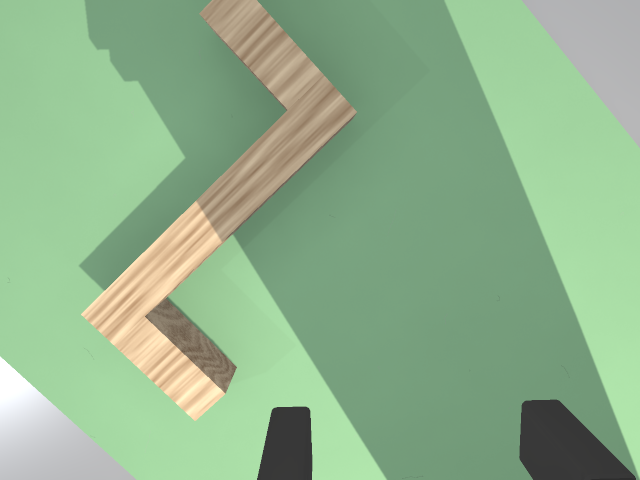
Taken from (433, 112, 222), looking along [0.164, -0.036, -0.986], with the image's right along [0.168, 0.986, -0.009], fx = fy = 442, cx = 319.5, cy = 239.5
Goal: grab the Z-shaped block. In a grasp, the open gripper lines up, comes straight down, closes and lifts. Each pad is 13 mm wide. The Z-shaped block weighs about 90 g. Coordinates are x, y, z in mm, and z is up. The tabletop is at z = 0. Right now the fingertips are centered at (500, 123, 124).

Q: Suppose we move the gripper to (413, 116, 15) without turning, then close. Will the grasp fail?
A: Yes.
